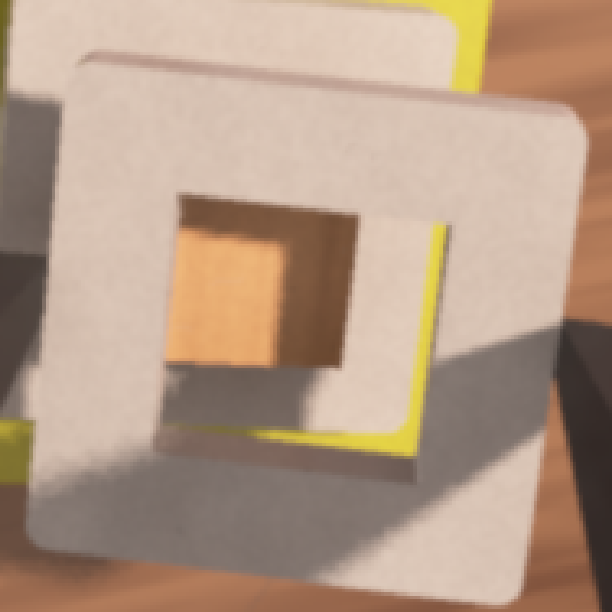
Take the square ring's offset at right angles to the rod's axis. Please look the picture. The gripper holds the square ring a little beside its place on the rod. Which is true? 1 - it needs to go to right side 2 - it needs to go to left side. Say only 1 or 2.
2

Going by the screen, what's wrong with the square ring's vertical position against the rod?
It's low

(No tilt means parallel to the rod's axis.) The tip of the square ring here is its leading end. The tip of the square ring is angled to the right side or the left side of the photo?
It is angled to the right side.

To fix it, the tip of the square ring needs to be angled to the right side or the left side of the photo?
It needs to be angled to the left side.
